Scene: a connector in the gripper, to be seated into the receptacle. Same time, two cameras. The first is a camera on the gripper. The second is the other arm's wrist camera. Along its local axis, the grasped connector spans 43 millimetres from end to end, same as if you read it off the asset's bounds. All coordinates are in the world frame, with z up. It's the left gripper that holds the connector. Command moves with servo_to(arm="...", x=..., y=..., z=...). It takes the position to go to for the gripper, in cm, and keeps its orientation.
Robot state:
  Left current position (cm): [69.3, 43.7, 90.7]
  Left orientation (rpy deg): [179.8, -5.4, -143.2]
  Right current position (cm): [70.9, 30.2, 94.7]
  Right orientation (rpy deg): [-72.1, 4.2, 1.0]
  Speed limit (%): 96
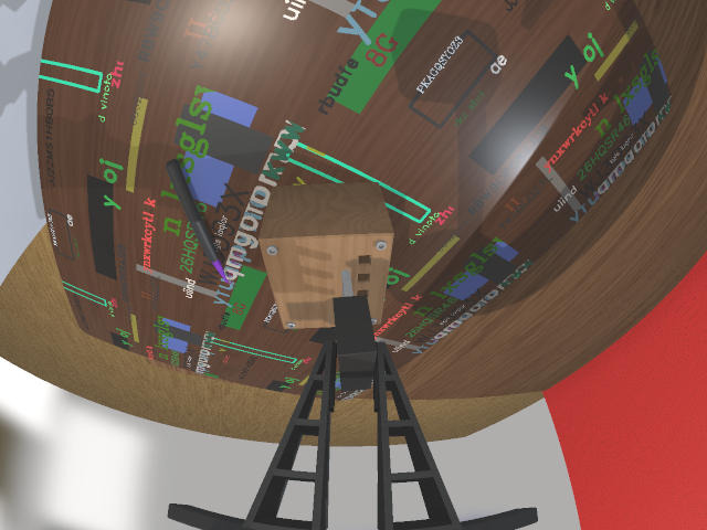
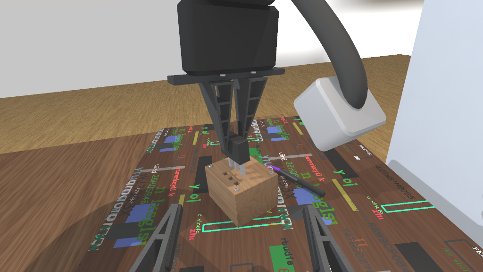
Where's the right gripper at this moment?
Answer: [70.9, 30.2, 94.7]
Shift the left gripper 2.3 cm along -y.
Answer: servo_to(arm="left", x=69.3, y=41.4, z=90.7)
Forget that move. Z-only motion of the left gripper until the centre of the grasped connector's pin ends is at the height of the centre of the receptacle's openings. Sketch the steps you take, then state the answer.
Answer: Now at [69.3, 43.7, 90.7]
Move by [0.0, 0.0, -0.7]
x: 69.3 + 0.0 = 69.3
y: 43.7 + 0.0 = 43.7
z: 90.7 - 0.7 = 90.0
Answer: servo_to(arm="left", x=69.3, y=43.7, z=90.0)
